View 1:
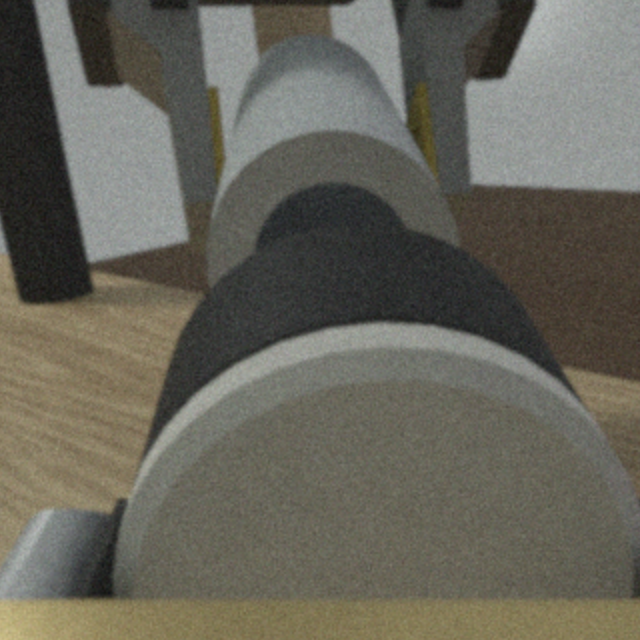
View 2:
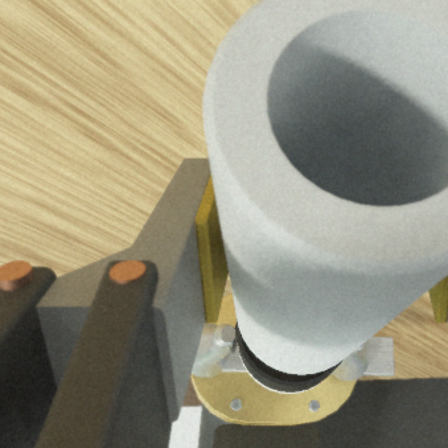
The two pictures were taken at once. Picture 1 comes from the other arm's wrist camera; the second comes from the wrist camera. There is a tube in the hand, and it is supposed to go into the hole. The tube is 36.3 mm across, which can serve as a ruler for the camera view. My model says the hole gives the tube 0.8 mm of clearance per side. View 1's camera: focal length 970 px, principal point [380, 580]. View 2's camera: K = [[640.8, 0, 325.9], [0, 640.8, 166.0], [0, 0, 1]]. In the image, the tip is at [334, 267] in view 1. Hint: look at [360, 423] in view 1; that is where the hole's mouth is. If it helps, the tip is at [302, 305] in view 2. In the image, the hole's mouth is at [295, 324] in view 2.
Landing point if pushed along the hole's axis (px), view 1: [351, 396]

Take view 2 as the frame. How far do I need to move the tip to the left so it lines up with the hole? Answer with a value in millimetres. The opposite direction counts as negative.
-1
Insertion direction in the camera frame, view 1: [0.08, 0.55, -0.83]
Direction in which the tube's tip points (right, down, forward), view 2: [-0.10, 0.38, 0.92]

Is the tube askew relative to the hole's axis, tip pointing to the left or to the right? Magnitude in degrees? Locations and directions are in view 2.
0 degrees
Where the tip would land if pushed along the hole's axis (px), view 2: [292, 333]
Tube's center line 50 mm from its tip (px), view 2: [318, 262]
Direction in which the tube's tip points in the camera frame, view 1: [0.08, 0.57, -0.82]
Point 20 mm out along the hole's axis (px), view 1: [350, 355]
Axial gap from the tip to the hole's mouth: 47 mm

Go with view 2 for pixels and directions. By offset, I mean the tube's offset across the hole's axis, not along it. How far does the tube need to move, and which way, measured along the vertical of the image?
3 mm toward the top

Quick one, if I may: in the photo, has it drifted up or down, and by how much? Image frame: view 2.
Down, 3 mm
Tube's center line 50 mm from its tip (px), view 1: [323, 185]

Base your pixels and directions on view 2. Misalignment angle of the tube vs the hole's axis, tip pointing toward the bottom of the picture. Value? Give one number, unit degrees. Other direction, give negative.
-1

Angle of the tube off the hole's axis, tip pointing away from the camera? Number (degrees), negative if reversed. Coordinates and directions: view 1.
1
